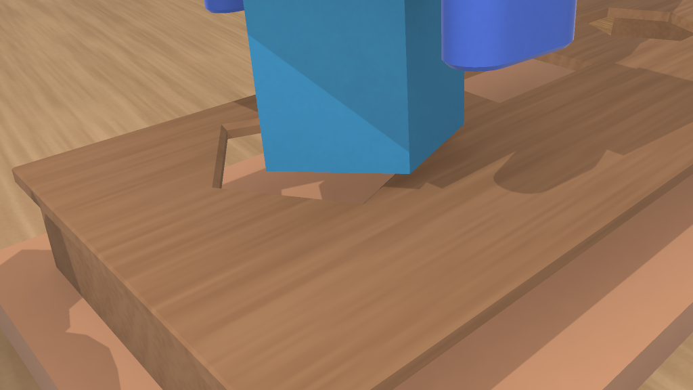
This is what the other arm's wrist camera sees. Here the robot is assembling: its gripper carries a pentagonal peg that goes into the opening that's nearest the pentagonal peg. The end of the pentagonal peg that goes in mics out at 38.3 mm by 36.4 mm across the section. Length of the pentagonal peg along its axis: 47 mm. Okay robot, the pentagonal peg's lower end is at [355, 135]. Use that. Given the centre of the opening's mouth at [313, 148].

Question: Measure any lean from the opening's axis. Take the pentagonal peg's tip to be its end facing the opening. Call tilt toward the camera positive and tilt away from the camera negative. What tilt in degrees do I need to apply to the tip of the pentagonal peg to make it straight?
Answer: -4°
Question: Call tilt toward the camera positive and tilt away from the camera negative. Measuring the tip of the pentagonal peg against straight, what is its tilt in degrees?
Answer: +4°
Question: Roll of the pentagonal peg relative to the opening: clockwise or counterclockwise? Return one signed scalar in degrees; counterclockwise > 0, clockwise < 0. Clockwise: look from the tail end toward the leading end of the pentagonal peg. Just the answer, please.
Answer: 1
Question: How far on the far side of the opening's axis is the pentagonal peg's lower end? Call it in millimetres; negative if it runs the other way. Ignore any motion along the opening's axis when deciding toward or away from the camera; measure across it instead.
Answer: 1
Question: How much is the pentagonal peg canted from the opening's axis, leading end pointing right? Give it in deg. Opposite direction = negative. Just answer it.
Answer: 4
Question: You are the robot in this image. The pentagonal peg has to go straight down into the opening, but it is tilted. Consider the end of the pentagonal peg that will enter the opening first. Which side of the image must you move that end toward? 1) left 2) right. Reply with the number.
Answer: 1
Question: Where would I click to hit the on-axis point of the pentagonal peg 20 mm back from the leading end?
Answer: [347, 24]
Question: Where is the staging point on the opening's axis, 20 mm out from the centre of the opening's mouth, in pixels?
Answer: [310, 40]
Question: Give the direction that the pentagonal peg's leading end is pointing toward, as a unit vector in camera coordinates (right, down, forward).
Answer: [0.07, 0.90, 0.44]
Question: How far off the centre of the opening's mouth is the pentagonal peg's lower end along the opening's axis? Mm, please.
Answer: 2 mm
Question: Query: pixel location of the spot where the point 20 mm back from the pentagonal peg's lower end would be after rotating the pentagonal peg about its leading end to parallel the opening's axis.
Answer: [356, 26]
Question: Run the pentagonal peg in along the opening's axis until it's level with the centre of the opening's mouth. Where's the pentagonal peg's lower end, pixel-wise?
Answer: [355, 146]
